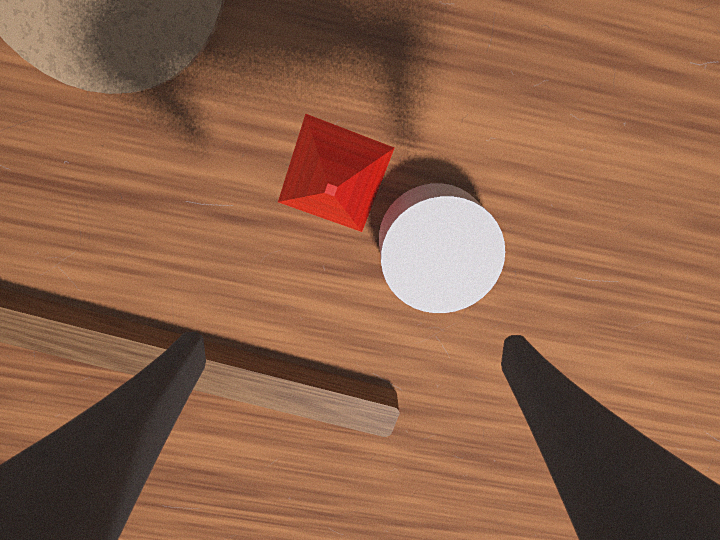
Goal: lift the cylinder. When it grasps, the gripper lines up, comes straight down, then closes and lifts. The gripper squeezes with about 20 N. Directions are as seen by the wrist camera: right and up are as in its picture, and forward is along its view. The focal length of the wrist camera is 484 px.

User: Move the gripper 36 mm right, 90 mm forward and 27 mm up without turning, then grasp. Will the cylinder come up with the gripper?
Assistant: Yes

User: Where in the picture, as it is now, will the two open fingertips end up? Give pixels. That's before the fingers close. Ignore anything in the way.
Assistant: (346, 259) and (523, 261)
